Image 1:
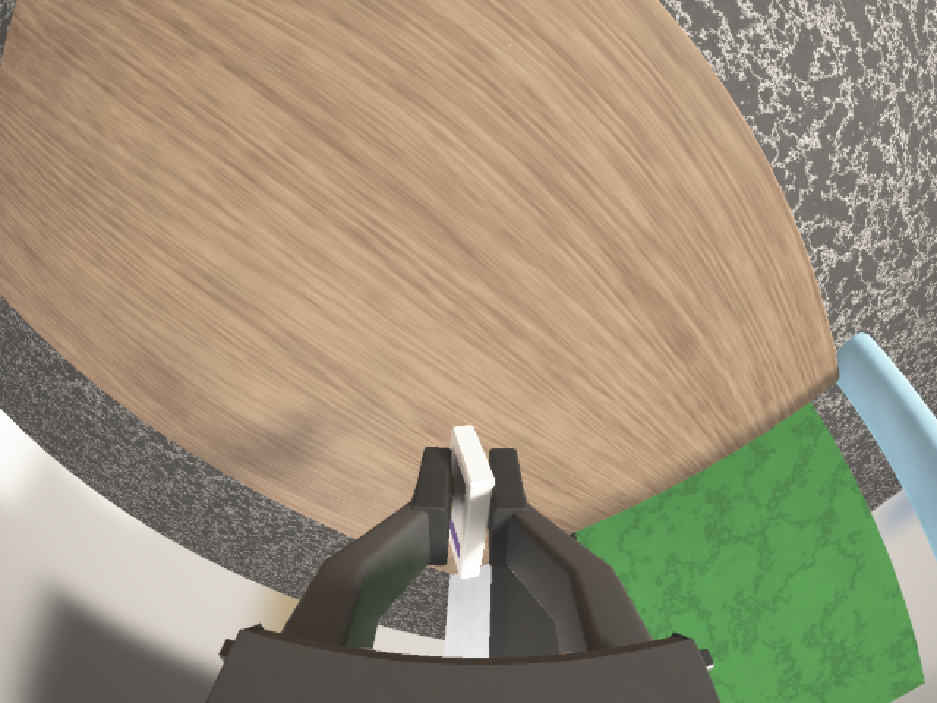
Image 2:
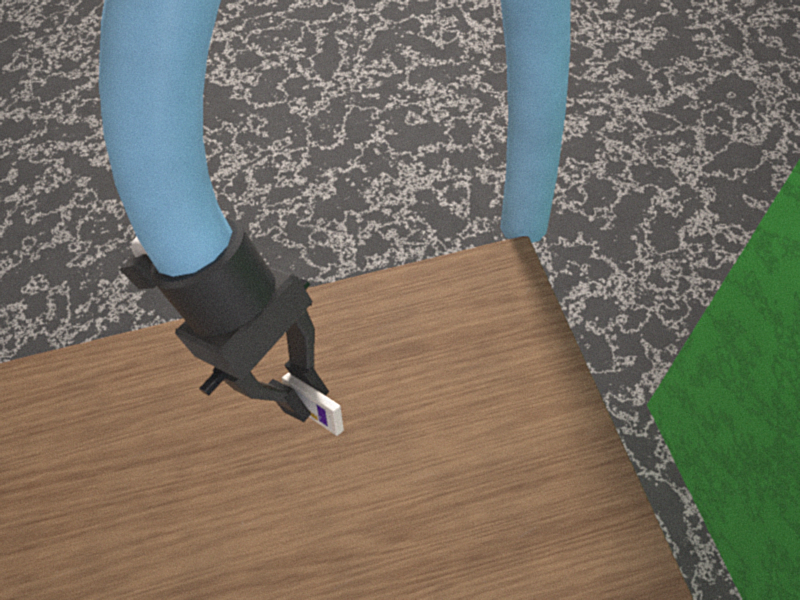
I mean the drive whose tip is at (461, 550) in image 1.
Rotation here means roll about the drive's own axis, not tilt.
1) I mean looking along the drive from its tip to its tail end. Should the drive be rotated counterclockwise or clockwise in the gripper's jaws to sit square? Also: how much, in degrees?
15° counterclockwise
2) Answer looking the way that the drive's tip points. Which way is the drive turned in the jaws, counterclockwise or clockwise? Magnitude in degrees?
15° counterclockwise
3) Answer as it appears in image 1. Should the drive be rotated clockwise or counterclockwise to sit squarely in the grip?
Clockwise
